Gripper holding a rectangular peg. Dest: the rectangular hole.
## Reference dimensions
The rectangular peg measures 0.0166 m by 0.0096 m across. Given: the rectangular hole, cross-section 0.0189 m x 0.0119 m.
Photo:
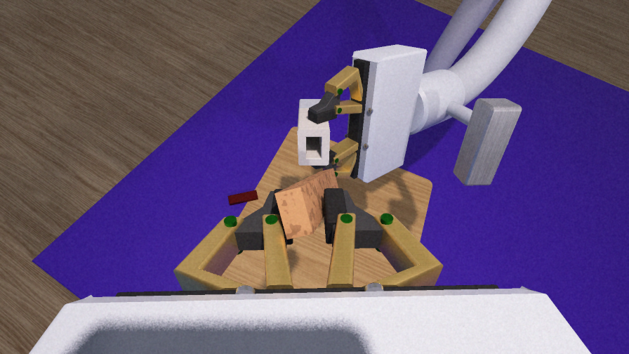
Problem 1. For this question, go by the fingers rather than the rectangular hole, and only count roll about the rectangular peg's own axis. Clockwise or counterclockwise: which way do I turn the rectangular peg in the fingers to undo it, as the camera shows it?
clockwise
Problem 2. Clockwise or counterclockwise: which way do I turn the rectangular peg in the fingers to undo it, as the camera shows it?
clockwise
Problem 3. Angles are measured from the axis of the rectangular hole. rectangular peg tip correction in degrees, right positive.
-9
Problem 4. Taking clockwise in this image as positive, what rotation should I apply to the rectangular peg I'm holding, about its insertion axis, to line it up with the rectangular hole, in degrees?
+17°
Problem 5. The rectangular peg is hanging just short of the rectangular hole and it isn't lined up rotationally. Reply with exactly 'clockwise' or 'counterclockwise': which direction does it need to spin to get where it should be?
clockwise
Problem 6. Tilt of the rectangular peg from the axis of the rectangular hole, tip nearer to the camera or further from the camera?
further
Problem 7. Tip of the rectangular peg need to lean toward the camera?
Yes
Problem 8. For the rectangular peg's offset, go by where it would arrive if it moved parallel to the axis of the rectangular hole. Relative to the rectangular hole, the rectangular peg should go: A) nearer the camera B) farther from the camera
A
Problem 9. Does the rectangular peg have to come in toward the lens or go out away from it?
in
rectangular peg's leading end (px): (329, 181)
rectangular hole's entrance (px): (313, 148)
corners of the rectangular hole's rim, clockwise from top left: (305, 137), (321, 137), (321, 158), (306, 158)
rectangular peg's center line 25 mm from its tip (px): (324, 186)
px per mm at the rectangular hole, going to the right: 1.3
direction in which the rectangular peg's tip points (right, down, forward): [0.18, -0.10, 0.98]
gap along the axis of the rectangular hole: 37.2 mm
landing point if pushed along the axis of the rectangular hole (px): (326, 154)
